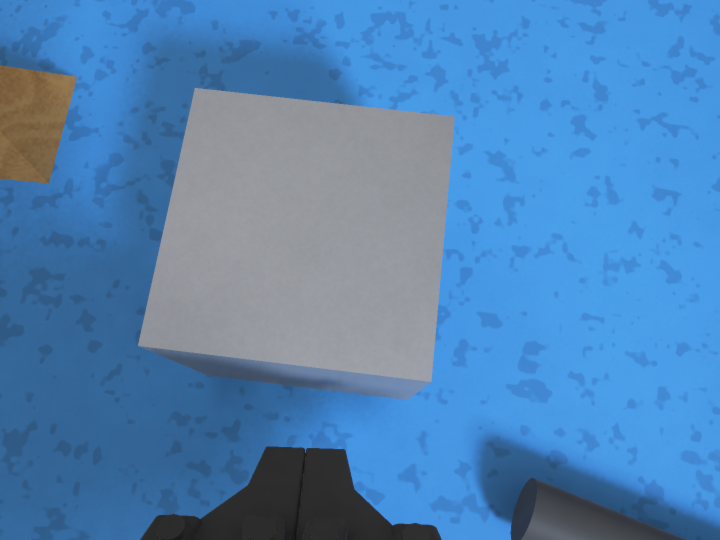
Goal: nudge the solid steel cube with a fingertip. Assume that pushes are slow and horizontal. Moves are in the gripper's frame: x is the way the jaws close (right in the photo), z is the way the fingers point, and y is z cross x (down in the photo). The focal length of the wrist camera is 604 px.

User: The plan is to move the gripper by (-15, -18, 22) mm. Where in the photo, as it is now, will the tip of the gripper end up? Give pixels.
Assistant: (246, 335)

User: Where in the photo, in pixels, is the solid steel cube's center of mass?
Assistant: (314, 263)

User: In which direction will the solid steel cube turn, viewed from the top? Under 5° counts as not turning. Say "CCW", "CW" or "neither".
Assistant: CW

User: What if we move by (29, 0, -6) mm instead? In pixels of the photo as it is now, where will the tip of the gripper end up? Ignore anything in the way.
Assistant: (451, 509)

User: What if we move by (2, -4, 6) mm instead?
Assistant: (317, 440)

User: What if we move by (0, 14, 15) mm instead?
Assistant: (314, 462)

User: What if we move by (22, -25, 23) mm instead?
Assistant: (417, 315)

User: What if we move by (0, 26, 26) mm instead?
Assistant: (319, 453)

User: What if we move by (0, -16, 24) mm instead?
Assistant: (315, 339)
